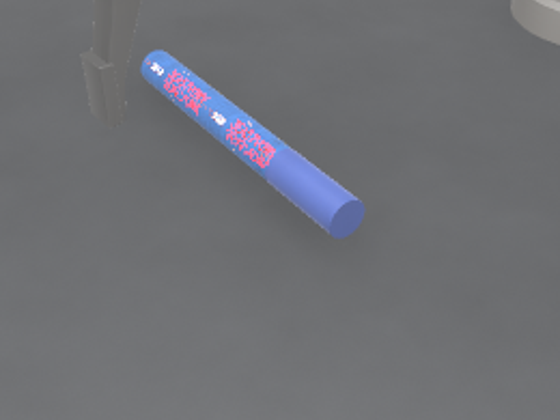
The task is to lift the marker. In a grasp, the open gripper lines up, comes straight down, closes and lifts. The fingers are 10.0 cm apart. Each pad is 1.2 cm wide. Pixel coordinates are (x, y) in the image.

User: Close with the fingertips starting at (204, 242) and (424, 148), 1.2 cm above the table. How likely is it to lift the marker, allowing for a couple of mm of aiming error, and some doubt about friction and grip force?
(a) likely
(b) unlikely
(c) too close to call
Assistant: c
